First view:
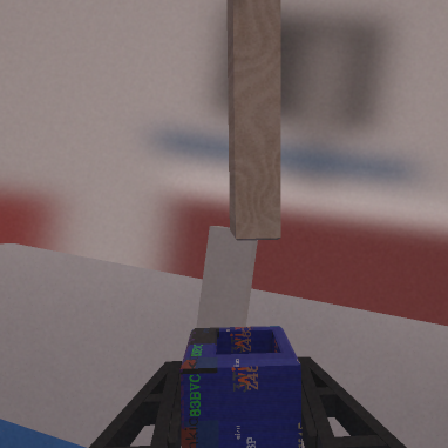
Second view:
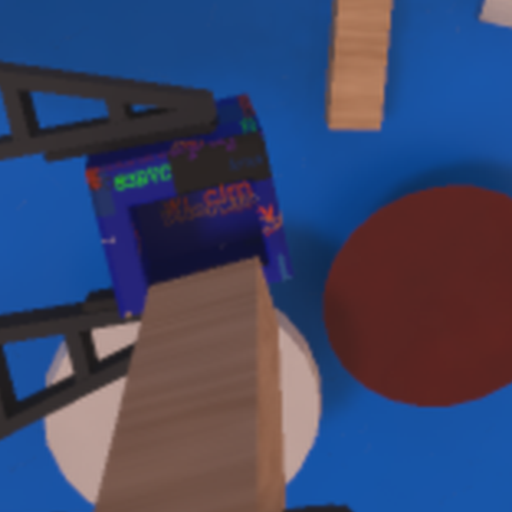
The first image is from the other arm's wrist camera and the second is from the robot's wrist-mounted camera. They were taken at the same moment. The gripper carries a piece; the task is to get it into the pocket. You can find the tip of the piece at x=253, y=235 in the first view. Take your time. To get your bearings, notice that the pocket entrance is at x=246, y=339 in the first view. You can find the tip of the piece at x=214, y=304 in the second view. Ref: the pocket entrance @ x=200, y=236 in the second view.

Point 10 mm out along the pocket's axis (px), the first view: x=246, y=305

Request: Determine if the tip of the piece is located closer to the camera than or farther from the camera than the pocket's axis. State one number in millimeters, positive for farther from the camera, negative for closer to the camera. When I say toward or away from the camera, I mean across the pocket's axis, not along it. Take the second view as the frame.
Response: +2.4
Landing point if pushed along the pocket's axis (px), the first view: x=254, y=338

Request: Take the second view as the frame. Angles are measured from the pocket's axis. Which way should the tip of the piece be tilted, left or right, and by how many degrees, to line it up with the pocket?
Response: Left, 5 degrees
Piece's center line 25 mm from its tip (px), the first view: x=253, y=149
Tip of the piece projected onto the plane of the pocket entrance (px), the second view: x=206, y=248

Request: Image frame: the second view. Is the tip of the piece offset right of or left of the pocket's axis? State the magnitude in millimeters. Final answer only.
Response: 0.9 mm right
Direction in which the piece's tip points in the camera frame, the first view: [0.01, 0.99, 0.11]

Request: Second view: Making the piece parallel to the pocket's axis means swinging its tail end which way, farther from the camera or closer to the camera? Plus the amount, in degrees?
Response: 0°

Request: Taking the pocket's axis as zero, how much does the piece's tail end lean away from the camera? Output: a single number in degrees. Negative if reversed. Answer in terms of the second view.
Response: 0

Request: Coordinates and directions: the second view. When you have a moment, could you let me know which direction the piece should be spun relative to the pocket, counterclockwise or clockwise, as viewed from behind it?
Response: Clockwise

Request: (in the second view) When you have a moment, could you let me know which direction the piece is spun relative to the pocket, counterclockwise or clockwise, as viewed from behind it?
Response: Counterclockwise
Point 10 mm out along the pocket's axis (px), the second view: x=202, y=253
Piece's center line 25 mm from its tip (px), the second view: x=208, y=367
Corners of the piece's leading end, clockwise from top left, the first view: x=231, y=232, x=267, y=231, x=278, y=239, x=237, y=240
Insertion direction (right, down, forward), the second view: [-0.09, -0.19, 0.98]

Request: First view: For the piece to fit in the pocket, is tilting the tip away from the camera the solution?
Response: No

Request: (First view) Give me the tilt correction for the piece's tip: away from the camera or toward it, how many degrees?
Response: Toward the camera, 5°
